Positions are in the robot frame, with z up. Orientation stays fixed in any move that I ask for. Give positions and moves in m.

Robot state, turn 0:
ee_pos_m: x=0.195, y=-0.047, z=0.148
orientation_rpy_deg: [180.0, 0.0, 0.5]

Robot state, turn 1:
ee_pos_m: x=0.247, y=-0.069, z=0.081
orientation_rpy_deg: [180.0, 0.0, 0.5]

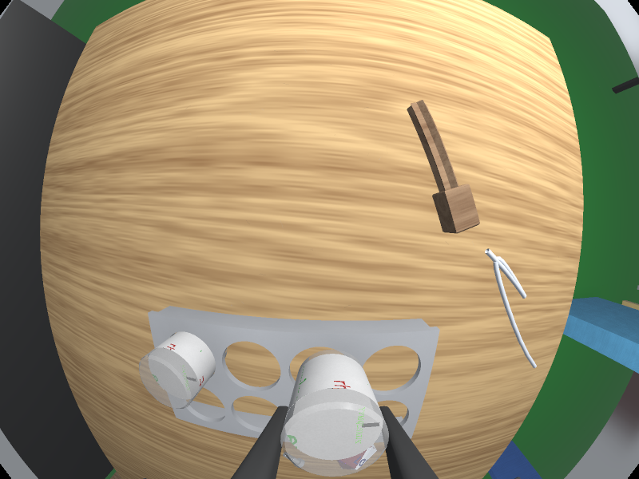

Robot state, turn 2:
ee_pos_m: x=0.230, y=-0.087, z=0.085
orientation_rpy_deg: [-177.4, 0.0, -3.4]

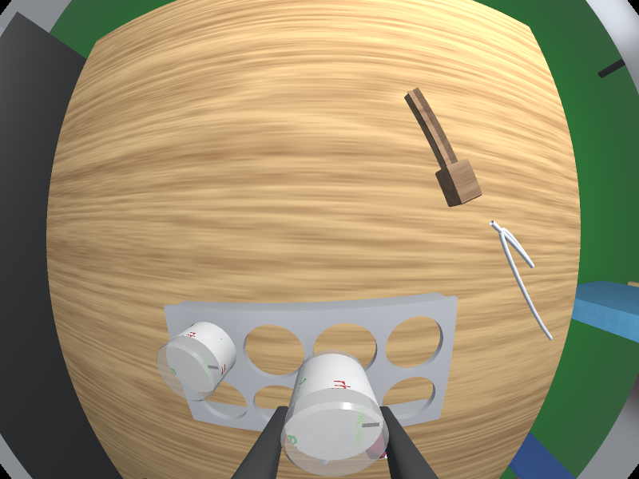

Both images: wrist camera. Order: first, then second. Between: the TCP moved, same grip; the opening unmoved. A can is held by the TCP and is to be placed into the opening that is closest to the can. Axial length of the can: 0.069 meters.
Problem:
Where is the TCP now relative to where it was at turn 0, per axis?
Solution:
x=0.035, y=-0.040, z=-0.063

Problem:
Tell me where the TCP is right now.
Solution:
x=0.230, y=-0.087, z=0.085

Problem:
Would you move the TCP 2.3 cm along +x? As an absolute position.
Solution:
x=0.253, y=-0.087, z=0.085
